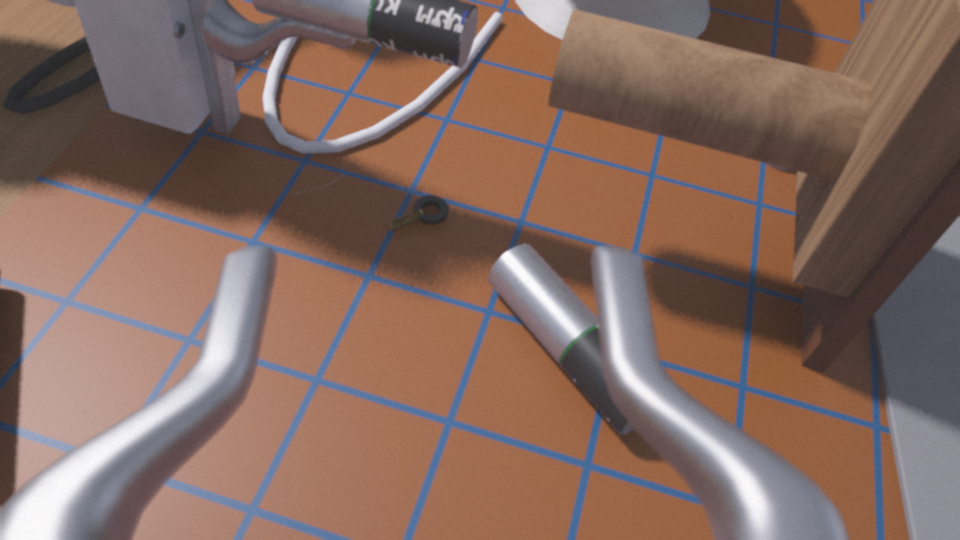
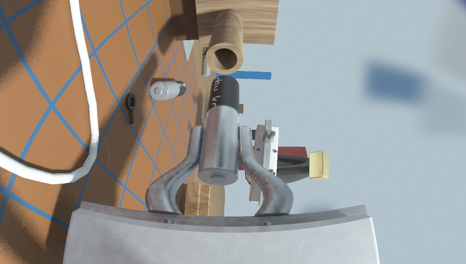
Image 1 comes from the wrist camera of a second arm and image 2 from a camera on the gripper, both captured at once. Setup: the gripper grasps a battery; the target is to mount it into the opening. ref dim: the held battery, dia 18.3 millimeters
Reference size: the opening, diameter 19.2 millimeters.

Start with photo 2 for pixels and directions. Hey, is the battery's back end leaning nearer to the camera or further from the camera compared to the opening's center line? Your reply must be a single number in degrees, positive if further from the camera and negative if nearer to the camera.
-2
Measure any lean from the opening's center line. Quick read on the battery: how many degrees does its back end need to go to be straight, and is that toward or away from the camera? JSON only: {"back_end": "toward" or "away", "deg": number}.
{"back_end": "away", "deg": 2}
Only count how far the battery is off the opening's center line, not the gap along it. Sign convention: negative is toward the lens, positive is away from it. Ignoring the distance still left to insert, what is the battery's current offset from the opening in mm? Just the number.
3.7
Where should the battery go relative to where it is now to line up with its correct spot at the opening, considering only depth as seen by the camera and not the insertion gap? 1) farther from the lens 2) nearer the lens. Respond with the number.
2
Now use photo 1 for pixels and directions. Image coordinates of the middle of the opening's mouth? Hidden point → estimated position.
(561, 58)
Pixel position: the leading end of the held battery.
(468, 37)
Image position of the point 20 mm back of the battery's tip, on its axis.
(404, 19)
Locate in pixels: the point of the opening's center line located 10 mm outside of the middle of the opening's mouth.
(528, 50)
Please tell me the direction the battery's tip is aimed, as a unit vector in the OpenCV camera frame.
[0.95, 0.30, -0.12]
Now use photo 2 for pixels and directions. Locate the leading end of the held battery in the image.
(225, 86)
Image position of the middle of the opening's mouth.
(224, 59)
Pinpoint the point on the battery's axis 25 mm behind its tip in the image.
(222, 113)
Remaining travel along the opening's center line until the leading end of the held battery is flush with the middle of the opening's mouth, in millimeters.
27.3 mm
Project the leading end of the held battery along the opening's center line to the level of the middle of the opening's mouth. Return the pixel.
(227, 63)
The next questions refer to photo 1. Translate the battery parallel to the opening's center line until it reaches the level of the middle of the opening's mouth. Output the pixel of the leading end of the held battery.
(559, 60)
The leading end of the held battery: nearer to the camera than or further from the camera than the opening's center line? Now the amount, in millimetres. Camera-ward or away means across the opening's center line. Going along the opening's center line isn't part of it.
nearer, 4.5 mm
